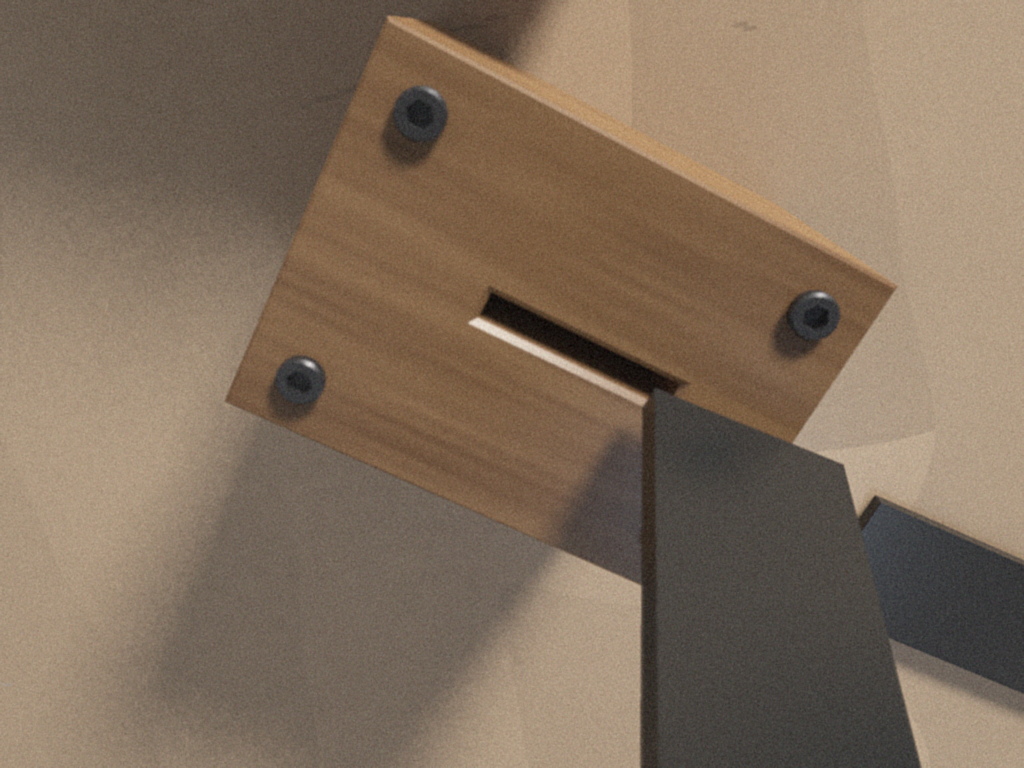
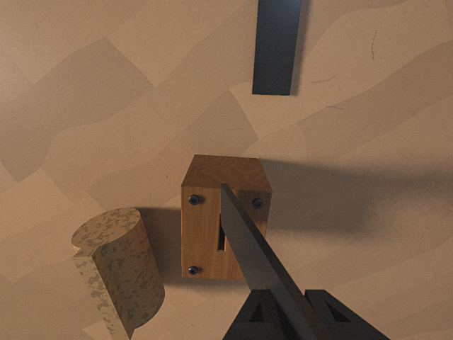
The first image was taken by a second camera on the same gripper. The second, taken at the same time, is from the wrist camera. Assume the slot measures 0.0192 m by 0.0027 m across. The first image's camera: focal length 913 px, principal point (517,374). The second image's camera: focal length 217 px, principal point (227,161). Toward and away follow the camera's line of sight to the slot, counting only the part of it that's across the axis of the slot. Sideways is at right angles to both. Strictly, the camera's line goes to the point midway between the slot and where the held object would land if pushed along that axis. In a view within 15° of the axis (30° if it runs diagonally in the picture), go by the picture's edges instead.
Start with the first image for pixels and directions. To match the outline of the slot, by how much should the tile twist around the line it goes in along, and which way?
Clockwise, 3.8°.

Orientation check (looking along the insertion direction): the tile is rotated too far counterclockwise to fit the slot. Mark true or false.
True

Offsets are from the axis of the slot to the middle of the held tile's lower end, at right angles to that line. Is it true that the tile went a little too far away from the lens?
Yes

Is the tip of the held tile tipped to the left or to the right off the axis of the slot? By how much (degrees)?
Right, 12.2 deg

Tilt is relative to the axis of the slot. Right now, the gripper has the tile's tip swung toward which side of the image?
Right

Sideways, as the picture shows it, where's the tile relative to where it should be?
Too far right

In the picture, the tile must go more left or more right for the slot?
More left

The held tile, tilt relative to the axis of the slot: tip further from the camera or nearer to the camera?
Nearer

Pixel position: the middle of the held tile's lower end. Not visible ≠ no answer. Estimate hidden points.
(743,434)

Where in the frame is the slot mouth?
(581,353)

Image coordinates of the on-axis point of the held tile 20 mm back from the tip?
(767,613)

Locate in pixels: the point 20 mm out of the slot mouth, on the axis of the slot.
(600,450)

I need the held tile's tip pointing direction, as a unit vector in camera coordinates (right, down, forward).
[0.11, -0.59, 0.80]

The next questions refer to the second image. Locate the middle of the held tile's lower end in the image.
(223,204)

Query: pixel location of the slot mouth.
(222,233)

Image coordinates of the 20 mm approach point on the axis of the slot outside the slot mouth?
(221,271)

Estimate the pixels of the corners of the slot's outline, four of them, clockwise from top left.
(220,214), (227,215), (224,251), (218,250)

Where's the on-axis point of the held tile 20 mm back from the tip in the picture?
(241,237)

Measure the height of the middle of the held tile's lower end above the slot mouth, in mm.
2.3 mm

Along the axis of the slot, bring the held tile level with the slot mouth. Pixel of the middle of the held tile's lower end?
(223,201)

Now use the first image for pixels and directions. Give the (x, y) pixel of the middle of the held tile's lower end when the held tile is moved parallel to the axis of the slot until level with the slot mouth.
(737,424)

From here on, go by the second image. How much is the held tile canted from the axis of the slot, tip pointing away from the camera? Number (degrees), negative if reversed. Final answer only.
+0.7
